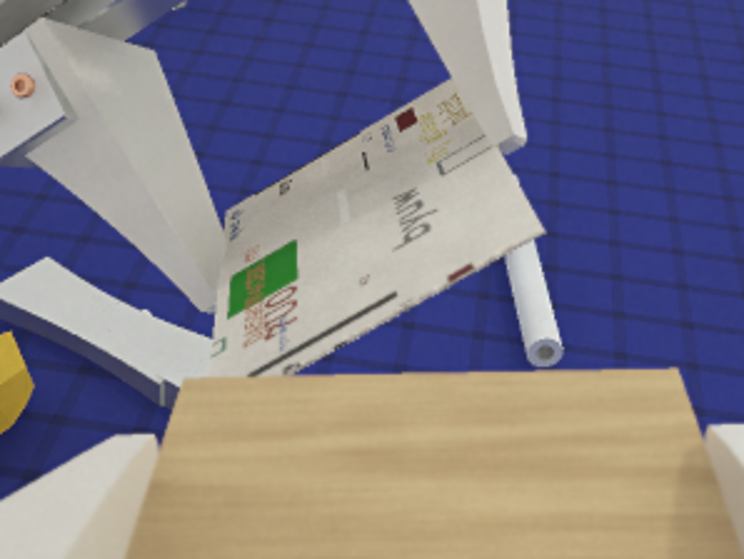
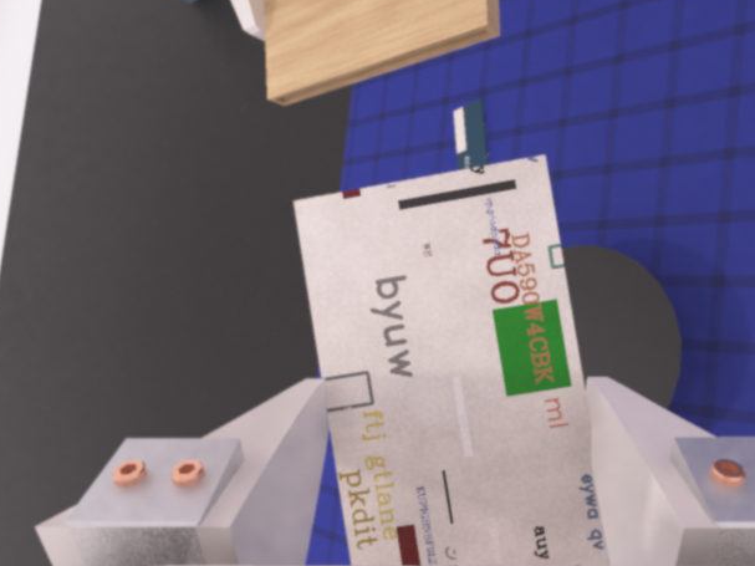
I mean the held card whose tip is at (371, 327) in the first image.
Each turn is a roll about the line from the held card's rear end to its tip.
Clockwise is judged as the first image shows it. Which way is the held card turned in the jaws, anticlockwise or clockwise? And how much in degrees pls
3 deg clockwise
